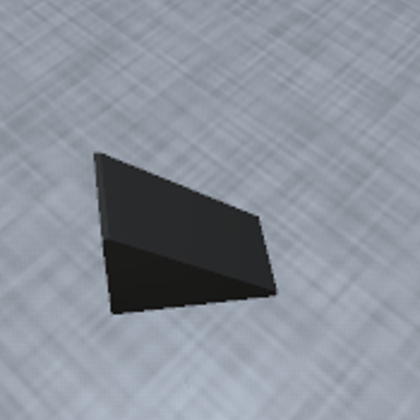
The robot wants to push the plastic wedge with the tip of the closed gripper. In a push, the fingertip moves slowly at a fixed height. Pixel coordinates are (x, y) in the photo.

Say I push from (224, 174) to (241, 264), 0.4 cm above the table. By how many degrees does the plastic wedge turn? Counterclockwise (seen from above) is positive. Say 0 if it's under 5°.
-42

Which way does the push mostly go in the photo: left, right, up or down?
down
